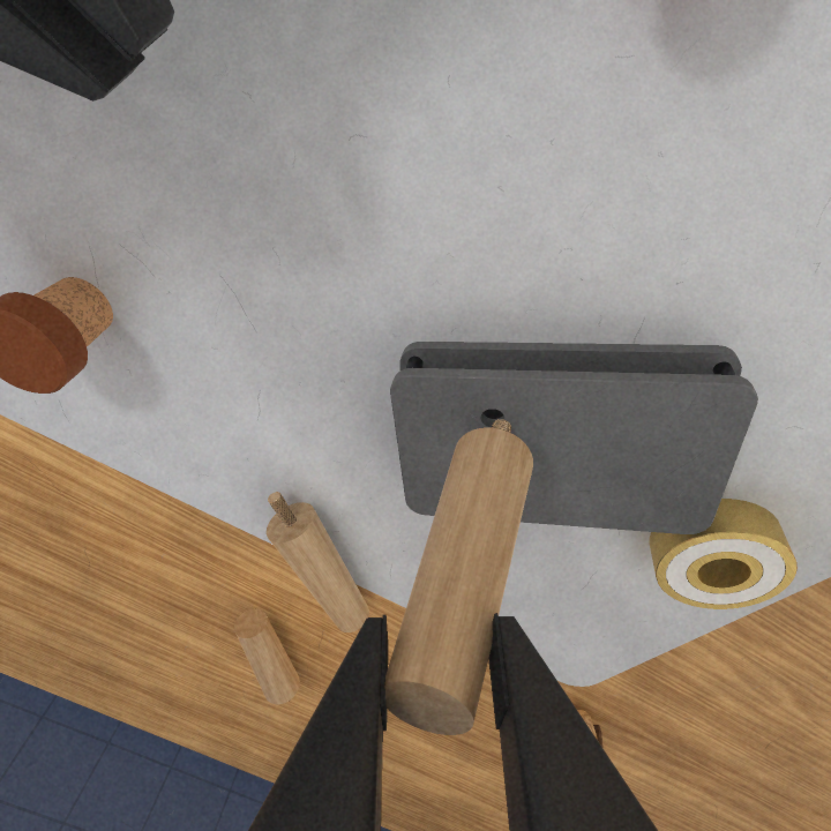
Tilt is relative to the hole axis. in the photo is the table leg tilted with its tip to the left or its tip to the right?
right

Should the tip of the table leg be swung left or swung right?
It should be swung left.

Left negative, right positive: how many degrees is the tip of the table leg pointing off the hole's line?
7°

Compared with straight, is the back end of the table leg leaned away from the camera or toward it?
Toward the camera

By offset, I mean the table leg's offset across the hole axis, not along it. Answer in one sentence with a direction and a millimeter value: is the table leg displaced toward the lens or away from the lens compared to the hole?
It is displaced 1 mm away from the lens.

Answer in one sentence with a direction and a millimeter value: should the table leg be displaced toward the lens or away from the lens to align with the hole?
It should be displaced 1 mm toward the lens.

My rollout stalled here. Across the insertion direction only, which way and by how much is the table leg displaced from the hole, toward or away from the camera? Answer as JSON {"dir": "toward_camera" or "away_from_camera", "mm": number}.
{"dir": "away_from_camera", "mm": 1}

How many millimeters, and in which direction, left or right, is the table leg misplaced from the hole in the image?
3 mm, right

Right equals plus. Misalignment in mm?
3 mm

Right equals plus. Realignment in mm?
-3 mm
